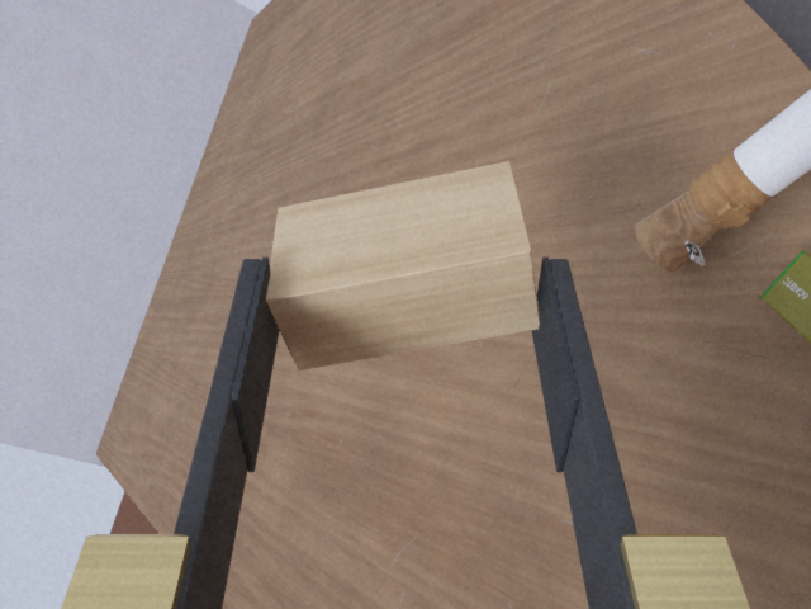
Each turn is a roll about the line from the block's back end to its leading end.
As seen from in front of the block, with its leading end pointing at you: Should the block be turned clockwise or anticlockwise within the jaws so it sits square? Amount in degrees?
12 degrees anticlockwise
